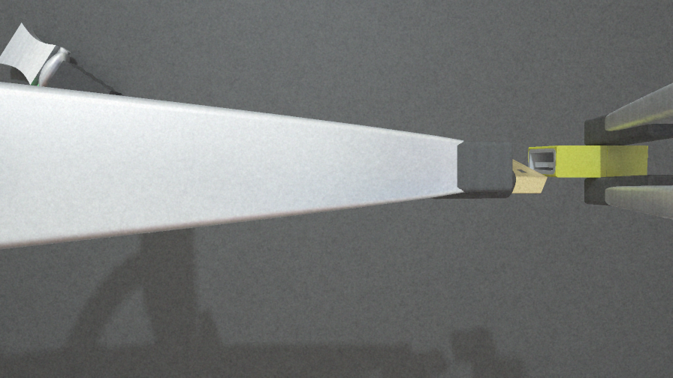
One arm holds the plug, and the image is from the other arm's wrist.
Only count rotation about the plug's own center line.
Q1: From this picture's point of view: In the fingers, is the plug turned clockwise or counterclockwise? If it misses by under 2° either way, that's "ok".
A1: Clockwise
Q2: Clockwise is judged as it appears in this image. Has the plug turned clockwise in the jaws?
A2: Yes
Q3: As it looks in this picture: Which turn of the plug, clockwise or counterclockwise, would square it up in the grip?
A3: Counterclockwise
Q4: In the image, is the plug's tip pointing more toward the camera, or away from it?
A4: Away
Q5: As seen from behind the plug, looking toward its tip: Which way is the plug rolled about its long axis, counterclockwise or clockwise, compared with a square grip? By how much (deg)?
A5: Clockwise, 24°
